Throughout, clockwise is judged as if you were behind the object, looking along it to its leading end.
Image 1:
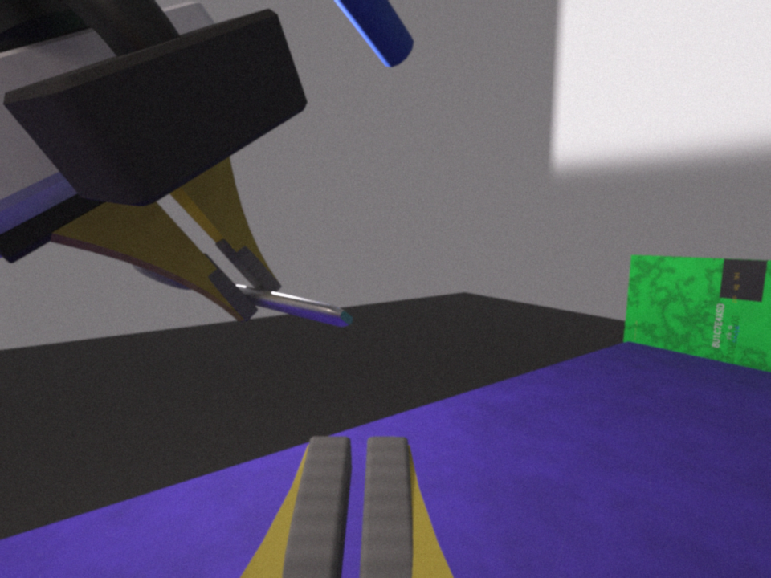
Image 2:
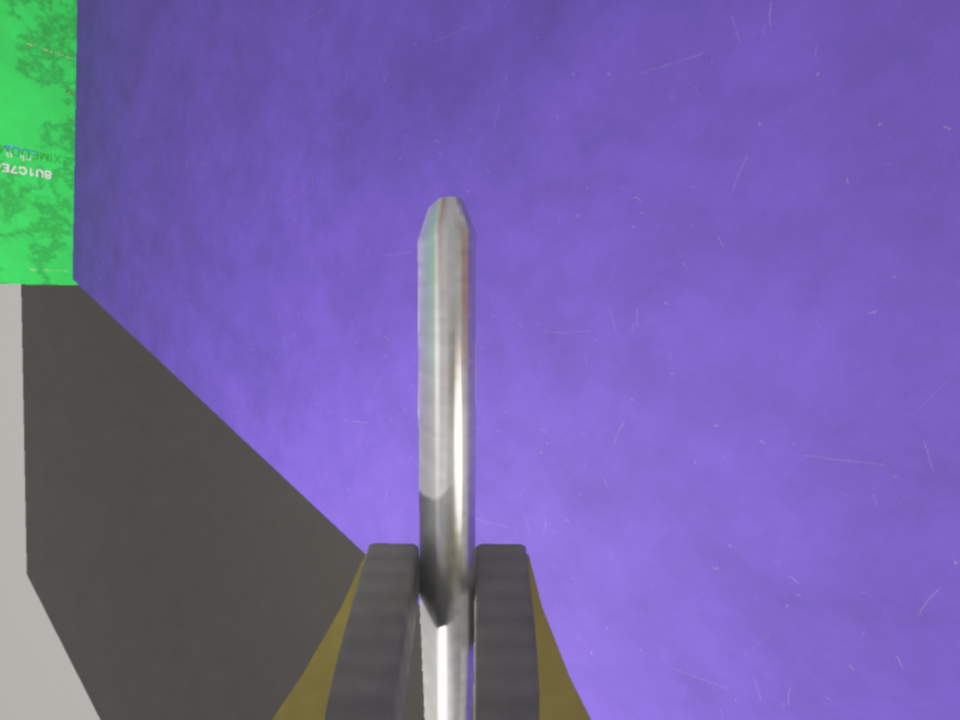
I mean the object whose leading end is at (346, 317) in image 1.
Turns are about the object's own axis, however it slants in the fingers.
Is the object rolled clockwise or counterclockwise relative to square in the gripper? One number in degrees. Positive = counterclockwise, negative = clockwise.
-22

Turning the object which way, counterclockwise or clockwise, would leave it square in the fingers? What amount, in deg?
counterclockwise, 22°
